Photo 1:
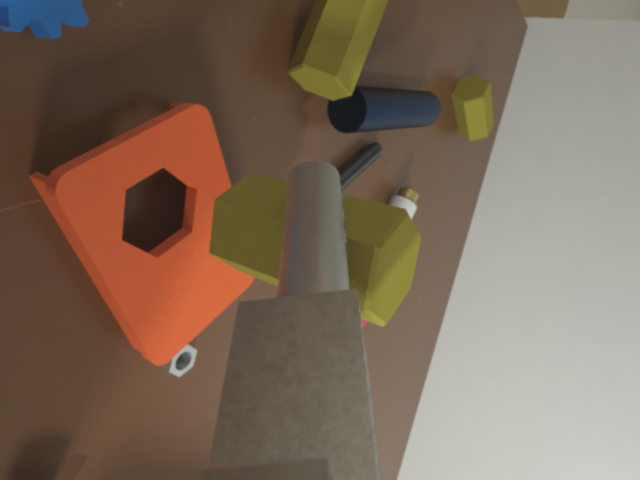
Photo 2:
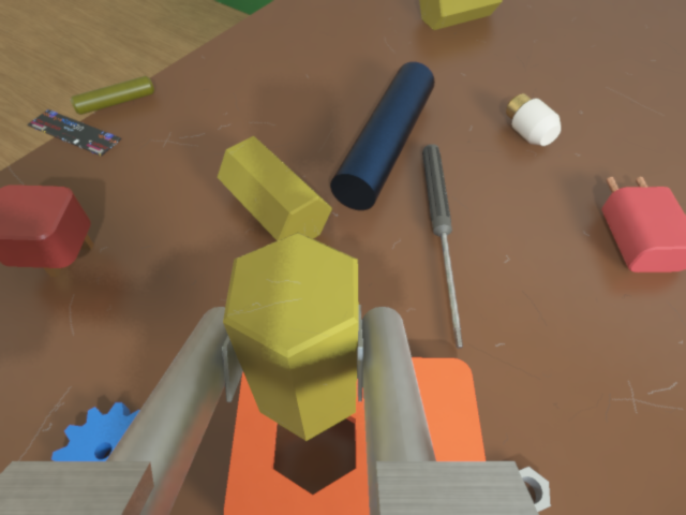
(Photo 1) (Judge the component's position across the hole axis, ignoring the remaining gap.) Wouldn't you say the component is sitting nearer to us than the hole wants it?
No

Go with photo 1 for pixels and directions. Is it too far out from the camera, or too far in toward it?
Too far out from the camera, 5.1 mm.

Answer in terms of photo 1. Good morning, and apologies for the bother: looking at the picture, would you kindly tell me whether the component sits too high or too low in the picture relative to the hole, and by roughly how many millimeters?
Too high, by 7.8 mm

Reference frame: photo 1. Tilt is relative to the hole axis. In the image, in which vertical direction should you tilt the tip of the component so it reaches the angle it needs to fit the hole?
Up
